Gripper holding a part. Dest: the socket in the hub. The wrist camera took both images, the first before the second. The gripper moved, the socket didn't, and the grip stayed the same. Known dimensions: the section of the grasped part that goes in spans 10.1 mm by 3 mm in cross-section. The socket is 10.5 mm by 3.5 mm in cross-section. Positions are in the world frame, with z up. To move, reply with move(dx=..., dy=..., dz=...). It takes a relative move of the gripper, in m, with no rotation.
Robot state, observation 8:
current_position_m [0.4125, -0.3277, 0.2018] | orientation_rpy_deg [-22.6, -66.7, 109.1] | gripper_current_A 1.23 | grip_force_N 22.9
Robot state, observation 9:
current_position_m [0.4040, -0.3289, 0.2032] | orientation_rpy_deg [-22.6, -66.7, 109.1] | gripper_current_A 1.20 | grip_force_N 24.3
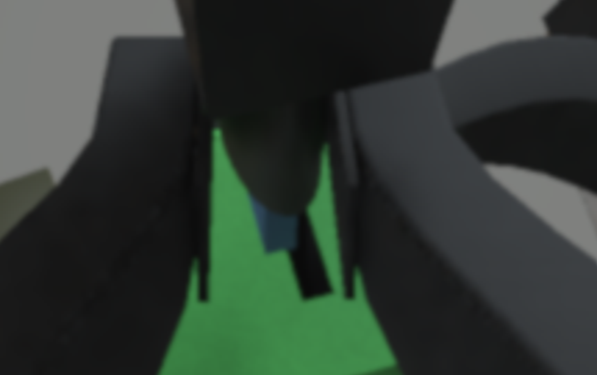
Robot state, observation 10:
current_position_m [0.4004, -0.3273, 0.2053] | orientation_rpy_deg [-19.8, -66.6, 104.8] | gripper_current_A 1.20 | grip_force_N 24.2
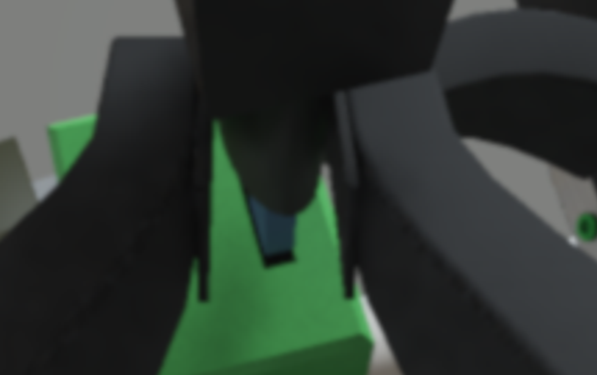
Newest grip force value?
24.2 N

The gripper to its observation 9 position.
move(dx=0.0036, dy=-0.0016, dz=-0.0021)
